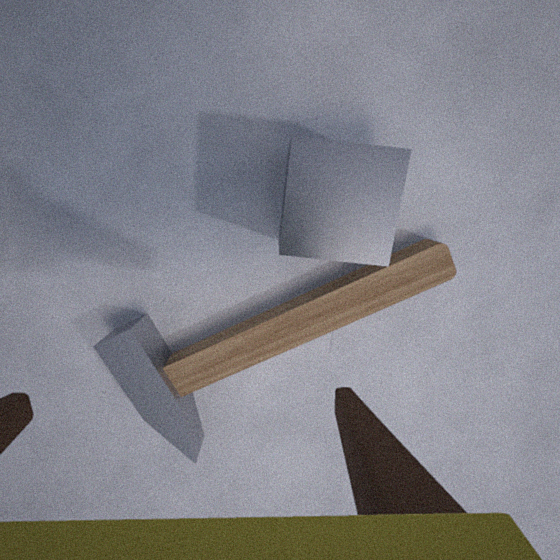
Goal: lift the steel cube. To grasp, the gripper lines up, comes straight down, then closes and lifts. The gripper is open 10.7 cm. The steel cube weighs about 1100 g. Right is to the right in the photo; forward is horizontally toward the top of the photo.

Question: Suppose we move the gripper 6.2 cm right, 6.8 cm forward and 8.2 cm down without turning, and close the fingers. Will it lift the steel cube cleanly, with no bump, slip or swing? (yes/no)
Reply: yes

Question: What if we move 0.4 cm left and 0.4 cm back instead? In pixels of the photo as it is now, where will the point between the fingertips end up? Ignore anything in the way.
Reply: (171, 413)
